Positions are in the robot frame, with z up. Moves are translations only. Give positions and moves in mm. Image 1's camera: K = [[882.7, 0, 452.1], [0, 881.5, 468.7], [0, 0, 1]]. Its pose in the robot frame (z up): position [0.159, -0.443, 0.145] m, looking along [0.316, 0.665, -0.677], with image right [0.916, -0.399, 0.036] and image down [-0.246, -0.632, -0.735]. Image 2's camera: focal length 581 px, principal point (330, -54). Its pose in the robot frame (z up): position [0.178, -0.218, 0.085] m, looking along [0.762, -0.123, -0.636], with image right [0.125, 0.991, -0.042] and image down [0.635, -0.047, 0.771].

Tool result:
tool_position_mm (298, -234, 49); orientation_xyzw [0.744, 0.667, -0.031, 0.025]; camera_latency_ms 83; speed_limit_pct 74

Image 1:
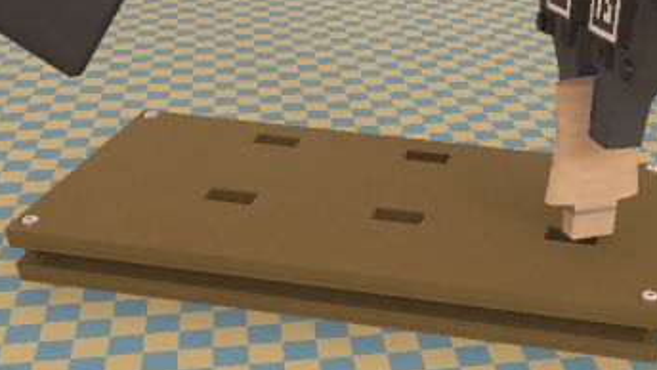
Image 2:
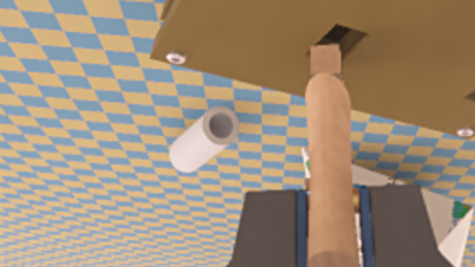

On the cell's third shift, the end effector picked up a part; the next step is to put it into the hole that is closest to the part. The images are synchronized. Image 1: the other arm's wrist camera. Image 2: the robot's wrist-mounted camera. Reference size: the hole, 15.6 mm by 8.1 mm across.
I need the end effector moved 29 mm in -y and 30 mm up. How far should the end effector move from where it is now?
(0, -29, 30)
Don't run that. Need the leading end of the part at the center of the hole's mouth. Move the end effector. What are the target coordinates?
(294, -231, 47)
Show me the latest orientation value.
[0.744, 0.667, -0.031, 0.025]
